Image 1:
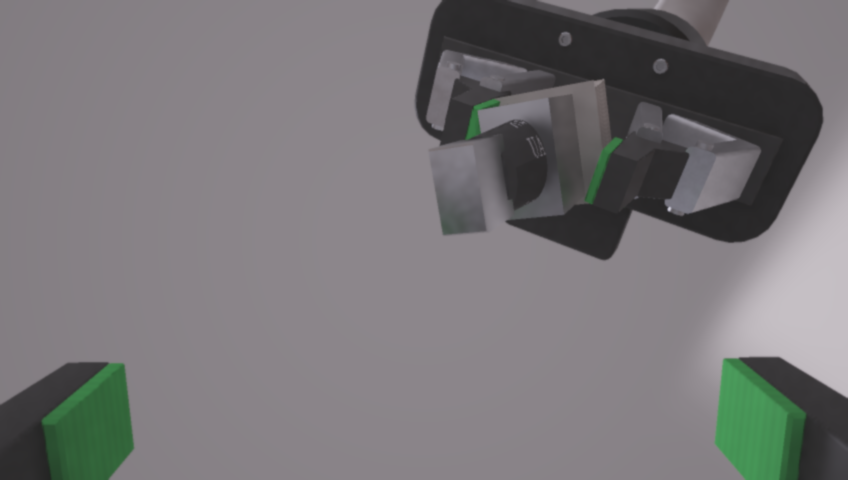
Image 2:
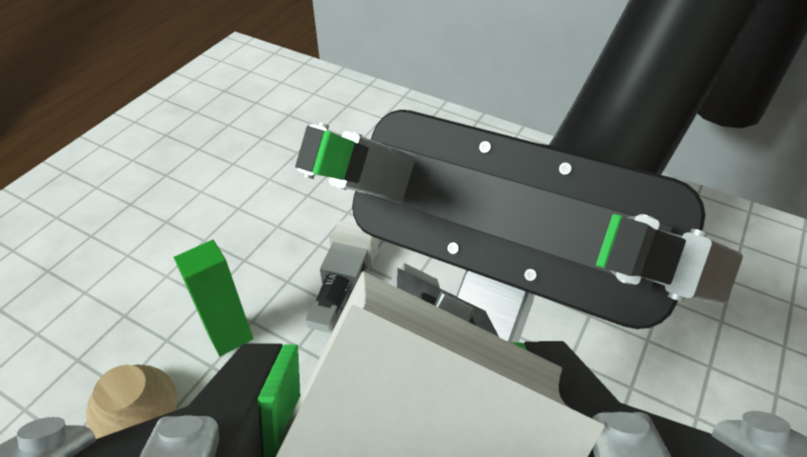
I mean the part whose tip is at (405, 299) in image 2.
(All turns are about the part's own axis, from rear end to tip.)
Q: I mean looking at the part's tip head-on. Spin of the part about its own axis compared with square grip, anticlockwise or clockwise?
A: anticlockwise
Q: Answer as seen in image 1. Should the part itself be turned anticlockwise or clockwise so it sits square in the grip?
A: clockwise
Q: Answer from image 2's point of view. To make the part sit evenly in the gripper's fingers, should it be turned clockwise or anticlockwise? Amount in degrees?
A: 27 deg anticlockwise
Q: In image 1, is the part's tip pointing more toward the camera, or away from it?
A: toward
